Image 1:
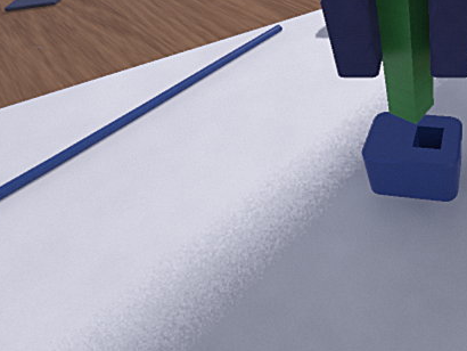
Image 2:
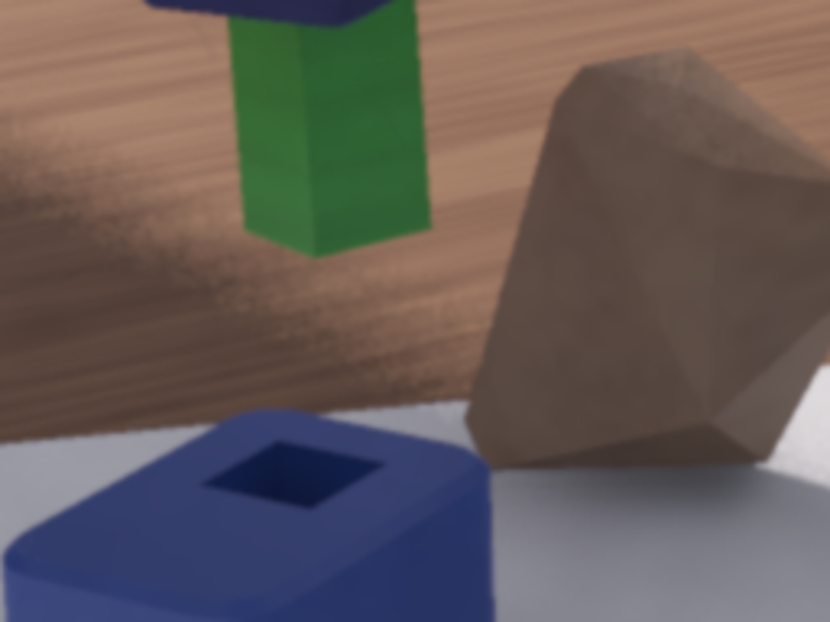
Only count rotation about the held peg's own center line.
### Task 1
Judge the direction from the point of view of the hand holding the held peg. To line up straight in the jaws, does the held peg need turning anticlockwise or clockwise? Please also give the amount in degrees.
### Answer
anticlockwise, 30°
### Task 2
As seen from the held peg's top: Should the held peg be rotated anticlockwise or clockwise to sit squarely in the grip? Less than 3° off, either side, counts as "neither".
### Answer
anticlockwise
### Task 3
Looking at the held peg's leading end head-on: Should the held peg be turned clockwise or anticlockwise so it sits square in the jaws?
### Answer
clockwise
